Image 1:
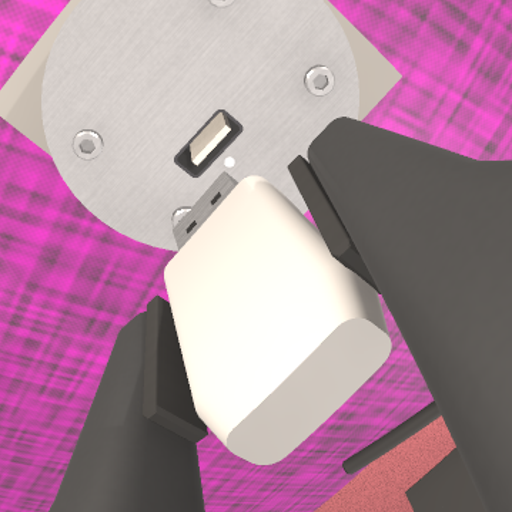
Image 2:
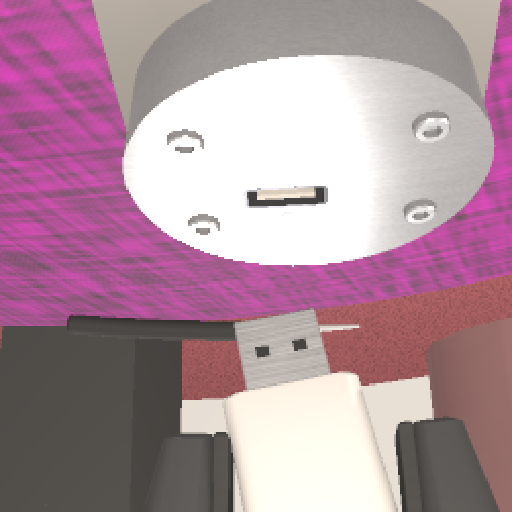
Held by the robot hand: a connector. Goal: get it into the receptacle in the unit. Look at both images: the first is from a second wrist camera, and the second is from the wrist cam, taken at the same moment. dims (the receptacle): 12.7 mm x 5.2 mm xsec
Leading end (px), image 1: (208, 209)
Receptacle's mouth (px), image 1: (208, 144)
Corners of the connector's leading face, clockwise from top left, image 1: (223, 170), (245, 187), (193, 246), (171, 230)
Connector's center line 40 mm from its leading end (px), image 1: (287, 356)
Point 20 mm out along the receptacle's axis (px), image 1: (217, 188)
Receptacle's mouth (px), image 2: (285, 197)
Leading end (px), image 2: (274, 321)
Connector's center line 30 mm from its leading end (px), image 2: (317, 504)
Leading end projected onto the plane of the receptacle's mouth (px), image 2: (270, 197)
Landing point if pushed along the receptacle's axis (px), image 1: (199, 153)
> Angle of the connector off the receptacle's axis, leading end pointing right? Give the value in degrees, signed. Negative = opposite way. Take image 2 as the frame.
-9
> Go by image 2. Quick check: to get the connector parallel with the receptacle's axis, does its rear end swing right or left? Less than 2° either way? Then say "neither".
Left
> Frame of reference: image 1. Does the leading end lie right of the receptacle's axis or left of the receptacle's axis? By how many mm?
Left, 1.9 mm
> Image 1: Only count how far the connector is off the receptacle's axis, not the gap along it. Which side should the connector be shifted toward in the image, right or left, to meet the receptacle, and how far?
Right, 1.9 mm
